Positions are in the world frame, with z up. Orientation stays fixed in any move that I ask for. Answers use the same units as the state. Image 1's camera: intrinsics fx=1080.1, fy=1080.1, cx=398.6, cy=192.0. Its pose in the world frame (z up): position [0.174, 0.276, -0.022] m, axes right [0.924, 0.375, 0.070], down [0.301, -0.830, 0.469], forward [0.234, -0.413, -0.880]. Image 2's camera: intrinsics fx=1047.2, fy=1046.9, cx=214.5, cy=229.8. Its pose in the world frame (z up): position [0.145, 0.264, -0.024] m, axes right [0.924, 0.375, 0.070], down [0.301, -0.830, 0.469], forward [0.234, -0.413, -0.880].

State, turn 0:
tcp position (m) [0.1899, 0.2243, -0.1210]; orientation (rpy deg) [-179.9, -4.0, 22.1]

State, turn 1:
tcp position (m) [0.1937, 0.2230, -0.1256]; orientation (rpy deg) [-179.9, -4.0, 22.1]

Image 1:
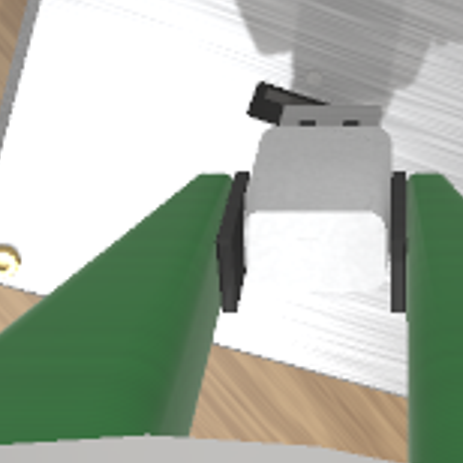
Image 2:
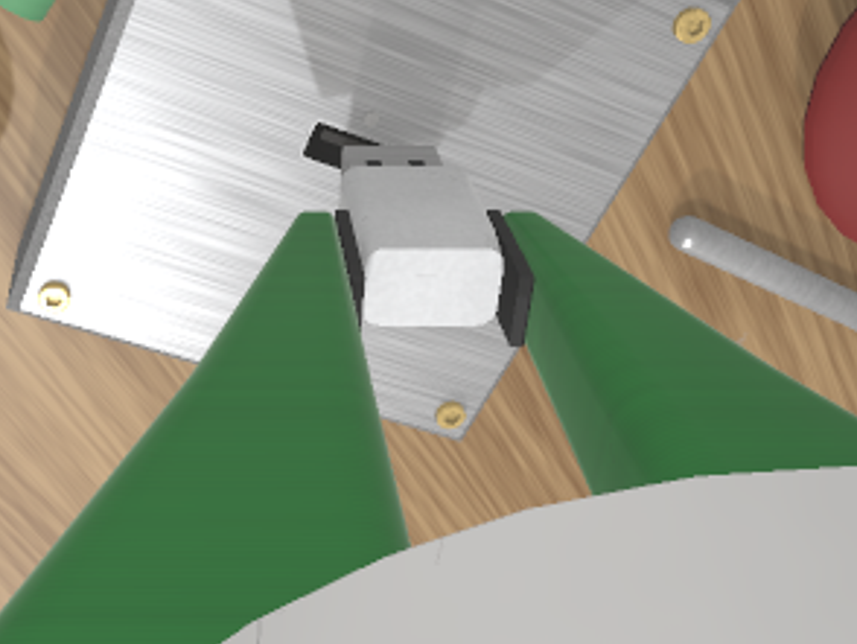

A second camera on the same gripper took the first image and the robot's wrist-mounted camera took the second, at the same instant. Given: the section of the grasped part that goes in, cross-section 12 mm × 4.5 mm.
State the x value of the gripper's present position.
0.1937 m

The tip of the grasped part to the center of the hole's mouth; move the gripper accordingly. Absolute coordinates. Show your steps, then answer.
Now at [0.1937, 0.2230, -0.1256]
Move by [-0.0039, -0.0014, -0.0020]
x: 0.1937 - 0.0039 = 0.1898
y: 0.2230 - 0.0014 = 0.2216
z: -0.1256 - 0.0020 = -0.1276
So: [0.1898, 0.2216, -0.1276]

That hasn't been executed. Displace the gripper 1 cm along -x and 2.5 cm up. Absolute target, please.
[0.1837, 0.2230, -0.1006]
